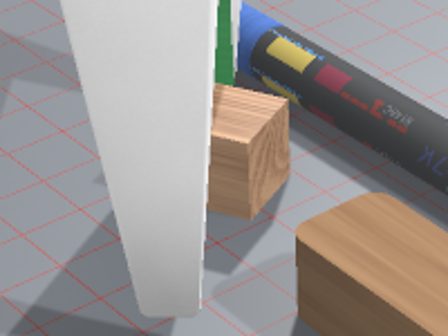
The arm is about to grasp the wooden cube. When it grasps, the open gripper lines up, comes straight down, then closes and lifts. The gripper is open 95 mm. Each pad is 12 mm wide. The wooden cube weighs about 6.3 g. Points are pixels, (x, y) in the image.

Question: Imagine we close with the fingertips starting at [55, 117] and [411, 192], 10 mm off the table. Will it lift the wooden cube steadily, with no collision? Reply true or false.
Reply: true
